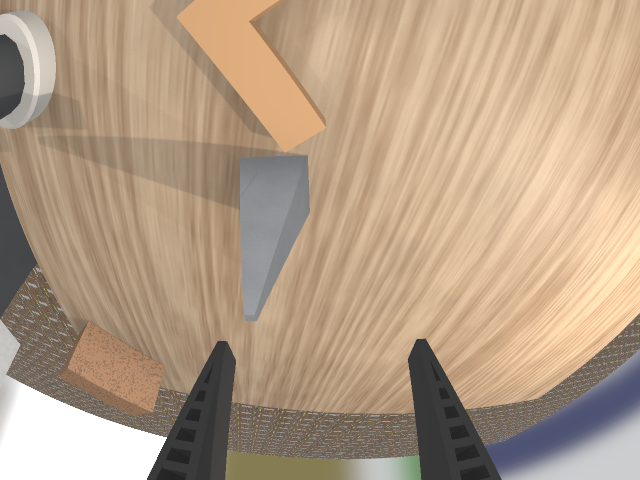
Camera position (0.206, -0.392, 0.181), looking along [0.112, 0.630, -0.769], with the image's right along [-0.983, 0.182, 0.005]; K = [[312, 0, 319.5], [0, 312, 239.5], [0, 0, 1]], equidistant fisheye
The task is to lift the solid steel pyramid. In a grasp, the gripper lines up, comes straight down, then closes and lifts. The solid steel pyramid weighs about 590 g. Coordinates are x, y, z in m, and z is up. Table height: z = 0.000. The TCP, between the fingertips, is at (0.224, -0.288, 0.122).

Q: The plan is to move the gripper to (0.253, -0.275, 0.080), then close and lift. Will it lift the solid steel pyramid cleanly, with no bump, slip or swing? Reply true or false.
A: false
